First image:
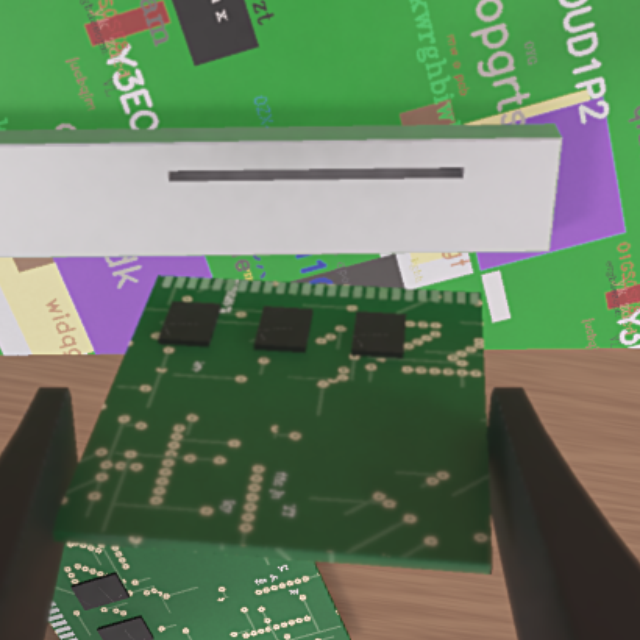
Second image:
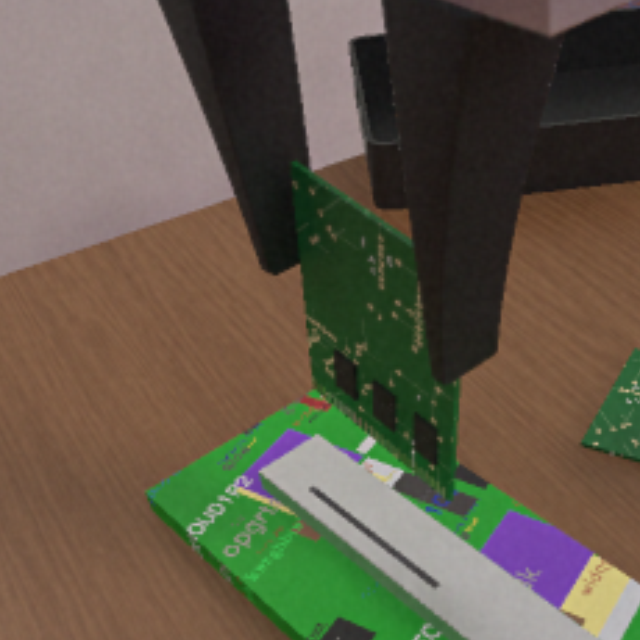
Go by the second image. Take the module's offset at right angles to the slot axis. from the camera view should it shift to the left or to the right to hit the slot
to the left
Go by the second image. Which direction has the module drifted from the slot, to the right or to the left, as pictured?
It has drifted to the right.
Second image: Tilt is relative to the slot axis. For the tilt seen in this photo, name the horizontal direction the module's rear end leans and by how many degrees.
Right, 5°
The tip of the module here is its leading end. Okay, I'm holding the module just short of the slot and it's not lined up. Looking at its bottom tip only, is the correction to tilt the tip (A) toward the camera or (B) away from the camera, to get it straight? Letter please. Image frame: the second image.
A
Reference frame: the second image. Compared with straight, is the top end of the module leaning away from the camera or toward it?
Toward
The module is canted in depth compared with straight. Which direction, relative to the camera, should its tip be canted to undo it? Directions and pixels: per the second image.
Toward the camera
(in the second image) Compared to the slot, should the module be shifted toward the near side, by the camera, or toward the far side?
Toward the near side, 3.7 mm.
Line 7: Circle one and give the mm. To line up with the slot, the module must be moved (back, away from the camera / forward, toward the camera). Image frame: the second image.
Forward, toward the camera, 3.7 mm
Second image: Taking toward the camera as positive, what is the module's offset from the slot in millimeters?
-3.7 mm
